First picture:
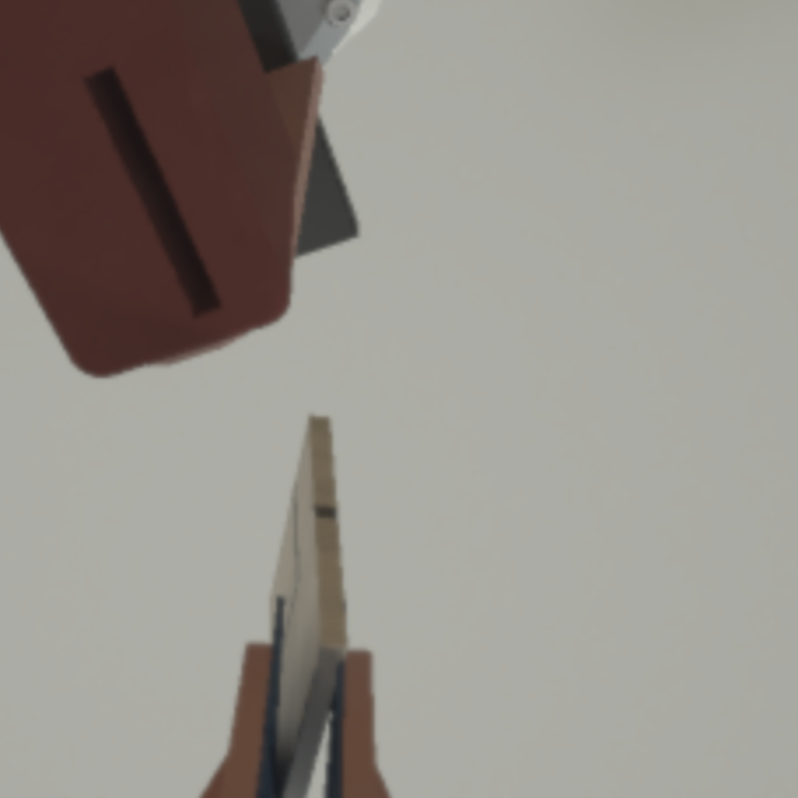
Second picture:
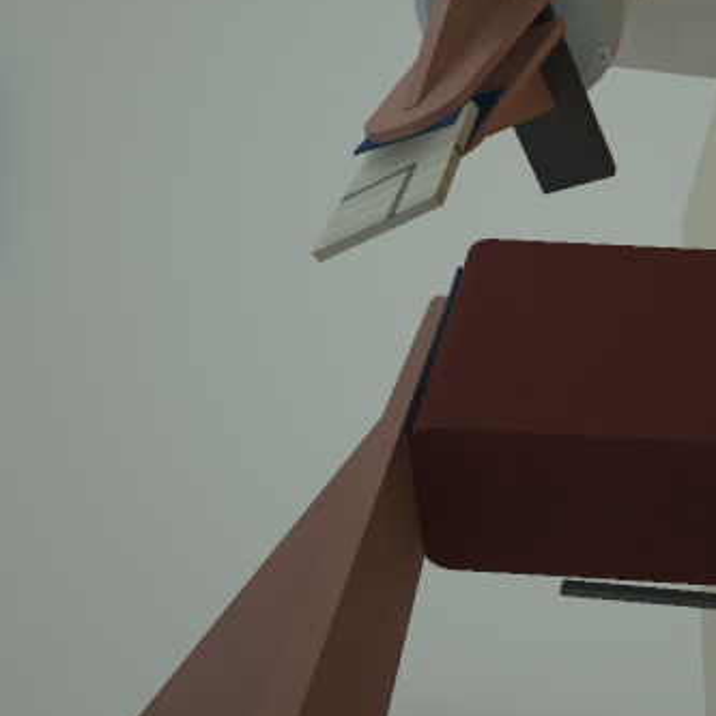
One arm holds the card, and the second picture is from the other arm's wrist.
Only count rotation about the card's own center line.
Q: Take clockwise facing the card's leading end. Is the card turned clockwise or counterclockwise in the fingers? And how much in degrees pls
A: counterclockwise, 7°
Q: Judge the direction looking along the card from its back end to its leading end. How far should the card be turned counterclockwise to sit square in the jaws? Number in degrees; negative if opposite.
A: 7
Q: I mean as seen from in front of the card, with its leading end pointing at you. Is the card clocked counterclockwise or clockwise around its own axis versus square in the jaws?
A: counterclockwise
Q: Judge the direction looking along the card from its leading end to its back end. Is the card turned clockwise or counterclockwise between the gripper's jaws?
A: counterclockwise
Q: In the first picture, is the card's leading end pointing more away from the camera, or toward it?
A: away
